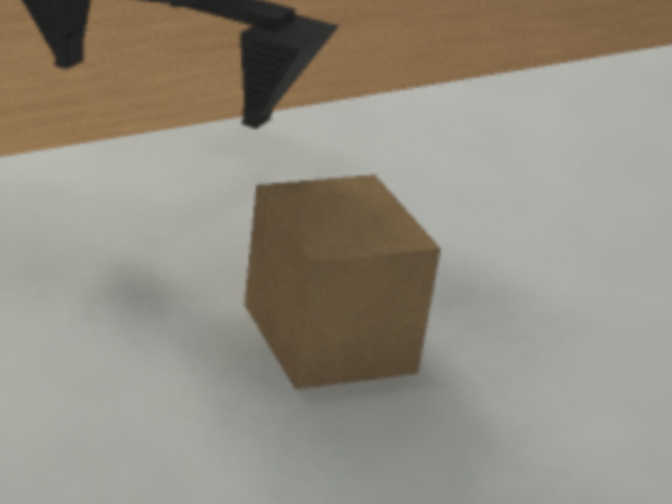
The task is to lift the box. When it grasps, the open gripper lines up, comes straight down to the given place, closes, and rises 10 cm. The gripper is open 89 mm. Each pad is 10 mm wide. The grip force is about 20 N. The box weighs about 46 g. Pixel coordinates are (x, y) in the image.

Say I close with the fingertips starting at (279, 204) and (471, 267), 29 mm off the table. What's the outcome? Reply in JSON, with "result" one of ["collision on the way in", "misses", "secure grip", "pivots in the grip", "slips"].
{"result": "slips"}
